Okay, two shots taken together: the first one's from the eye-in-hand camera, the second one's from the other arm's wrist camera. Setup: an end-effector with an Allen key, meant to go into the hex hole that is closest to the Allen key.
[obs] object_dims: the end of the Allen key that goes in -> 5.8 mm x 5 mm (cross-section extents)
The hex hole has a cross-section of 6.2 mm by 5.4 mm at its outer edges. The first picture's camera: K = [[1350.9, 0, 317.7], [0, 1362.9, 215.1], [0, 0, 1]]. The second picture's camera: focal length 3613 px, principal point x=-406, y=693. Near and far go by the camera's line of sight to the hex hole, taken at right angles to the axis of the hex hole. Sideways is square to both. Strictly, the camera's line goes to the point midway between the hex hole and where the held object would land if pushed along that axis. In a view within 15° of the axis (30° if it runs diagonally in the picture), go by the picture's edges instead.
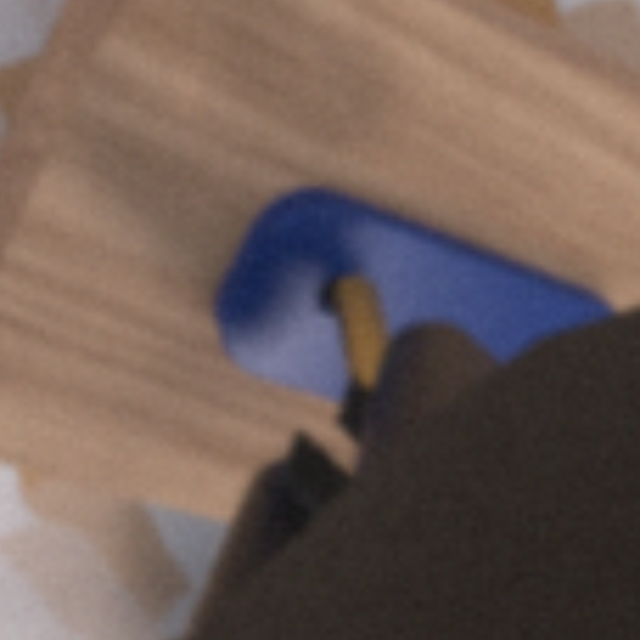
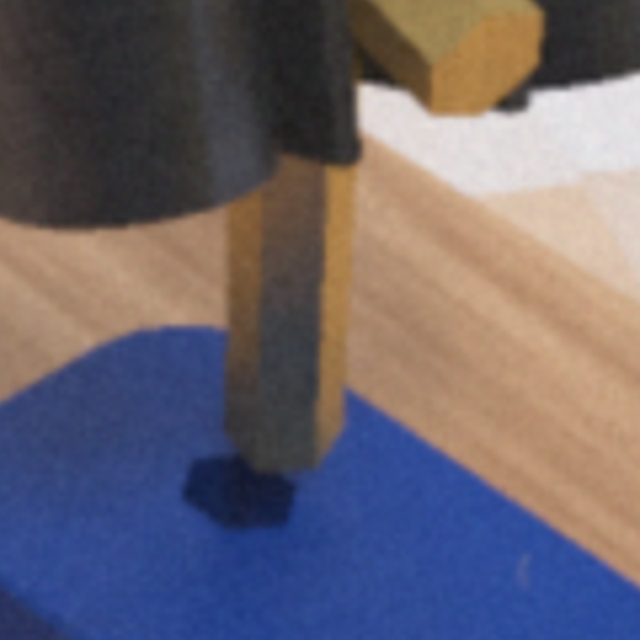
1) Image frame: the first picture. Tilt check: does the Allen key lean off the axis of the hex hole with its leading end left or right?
Right
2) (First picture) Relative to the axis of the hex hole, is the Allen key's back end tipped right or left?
Left
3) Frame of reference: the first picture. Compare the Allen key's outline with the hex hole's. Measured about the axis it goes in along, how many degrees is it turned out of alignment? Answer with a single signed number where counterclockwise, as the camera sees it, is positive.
-15.4 degrees
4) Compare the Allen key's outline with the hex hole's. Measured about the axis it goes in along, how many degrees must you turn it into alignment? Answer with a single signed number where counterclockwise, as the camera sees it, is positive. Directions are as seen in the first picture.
+15.4 degrees
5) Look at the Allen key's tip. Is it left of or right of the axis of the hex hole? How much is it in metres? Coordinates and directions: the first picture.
Right, 0.002 m
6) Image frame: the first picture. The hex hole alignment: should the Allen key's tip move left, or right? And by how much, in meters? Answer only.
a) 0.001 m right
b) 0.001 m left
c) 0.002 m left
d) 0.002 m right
c
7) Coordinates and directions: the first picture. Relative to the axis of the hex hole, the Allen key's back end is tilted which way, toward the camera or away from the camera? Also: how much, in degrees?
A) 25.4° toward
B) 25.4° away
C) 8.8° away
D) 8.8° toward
C
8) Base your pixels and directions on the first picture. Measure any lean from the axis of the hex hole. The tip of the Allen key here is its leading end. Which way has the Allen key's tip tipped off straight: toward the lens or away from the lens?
Toward the lens, by 8.8°.
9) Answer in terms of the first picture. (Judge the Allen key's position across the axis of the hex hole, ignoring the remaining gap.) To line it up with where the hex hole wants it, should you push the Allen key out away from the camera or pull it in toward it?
Push out
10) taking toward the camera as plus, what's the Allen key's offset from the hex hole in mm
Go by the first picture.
+1 mm
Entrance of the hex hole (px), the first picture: x=338, y=296
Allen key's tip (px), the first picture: x=354, y=289
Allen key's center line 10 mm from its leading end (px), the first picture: x=367, y=348
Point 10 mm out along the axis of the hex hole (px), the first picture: x=361, y=339
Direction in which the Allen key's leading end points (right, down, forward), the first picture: [-0.14, -0.64, 0.75]
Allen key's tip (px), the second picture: x=283, y=435
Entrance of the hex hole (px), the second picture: x=239, y=491
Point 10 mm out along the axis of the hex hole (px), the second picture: x=277, y=337
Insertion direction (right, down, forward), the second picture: [-0.06, 0.70, 0.71]
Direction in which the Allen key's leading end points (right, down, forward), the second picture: [0.14, 0.56, 0.82]
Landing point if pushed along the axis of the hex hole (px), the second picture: x=273, y=471
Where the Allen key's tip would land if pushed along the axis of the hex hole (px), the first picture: x=348, y=279
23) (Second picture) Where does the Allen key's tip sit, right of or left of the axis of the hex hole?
Right
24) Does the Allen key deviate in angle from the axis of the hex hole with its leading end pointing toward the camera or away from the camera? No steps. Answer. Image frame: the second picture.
Away
